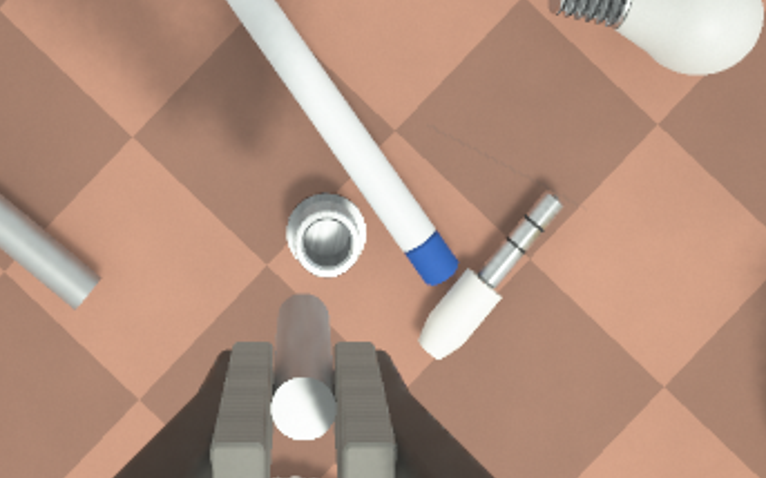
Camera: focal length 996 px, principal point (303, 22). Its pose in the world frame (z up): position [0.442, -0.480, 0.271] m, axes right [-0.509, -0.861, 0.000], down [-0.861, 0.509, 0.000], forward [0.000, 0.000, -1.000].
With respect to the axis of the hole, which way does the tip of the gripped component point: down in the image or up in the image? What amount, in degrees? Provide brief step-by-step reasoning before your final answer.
Tip at (303, 318)
30 mm back along its center line: (303, 378)
If it were straight, that would be at (303, 369)
The difference has a component of 9.3 px down in the image
At about 5.69 px/mm, that's 9.3 / 5.69 = 1.6 mm
Its rear end leans asin(1.6 / 30) = 3° that way, so its tip points up in the image
Final answer: up, 3°

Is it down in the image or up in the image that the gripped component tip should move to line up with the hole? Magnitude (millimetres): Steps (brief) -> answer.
Tip at (303, 318), hole at (327, 244)
Gap along the axis ≈ 50.4 mm
Pushed straight in, it lands at (303, 260)
Its miss has a component of 15.7 px down in the image
Scale that way ≈ 3.9 px/mm
Offset = 15.7 / 3.9 = 4.0 mm
Final answer: up, 4.0 mm

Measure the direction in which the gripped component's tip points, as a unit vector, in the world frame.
[0.05, -0.03, -1.00]

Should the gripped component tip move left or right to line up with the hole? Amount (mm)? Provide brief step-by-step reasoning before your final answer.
Tip at (303, 318), hole at (327, 244)
Gap along the axis ≈ 50.4 mm
Pushed straight in, it lands at (303, 260)
Its miss has a component of 24.1 px left
Scale that way ≈ 3.9 px/mm
Offset = 24.1 / 3.9 = 6.2 mm
Final answer: right, 6.2 mm

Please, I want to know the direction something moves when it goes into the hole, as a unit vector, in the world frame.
[0.00, 0.00, -1.00]

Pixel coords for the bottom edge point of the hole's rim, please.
(327, 267)

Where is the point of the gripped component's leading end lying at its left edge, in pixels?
(277, 318)

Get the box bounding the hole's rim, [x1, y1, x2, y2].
[304, 220, 350, 267]

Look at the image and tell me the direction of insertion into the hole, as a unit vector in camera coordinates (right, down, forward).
[0.00, 0.00, 1.00]

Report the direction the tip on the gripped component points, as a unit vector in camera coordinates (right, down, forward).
[0.00, -0.06, 1.00]

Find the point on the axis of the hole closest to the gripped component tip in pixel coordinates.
(333, 299)

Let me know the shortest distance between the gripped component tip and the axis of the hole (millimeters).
7.4 mm
